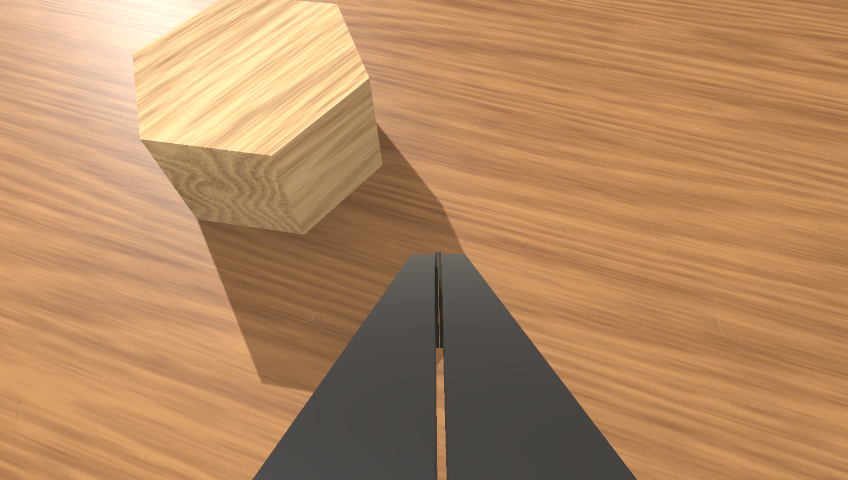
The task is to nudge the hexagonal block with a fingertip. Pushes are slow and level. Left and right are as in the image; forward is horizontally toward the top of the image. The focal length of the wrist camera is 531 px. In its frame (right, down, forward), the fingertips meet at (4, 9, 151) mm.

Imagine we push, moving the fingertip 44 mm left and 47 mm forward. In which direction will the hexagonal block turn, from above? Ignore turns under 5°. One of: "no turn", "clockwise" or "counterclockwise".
no turn

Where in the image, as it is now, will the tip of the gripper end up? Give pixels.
(304, 148)

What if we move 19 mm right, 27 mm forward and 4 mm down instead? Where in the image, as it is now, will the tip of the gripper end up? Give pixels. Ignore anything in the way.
(496, 202)

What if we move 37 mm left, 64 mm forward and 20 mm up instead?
(318, 65)

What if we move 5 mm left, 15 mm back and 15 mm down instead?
(422, 342)

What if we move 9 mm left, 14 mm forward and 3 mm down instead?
(408, 236)

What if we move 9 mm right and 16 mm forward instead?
(468, 224)

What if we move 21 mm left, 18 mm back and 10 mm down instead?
(365, 343)

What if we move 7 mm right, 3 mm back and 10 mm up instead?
(463, 262)
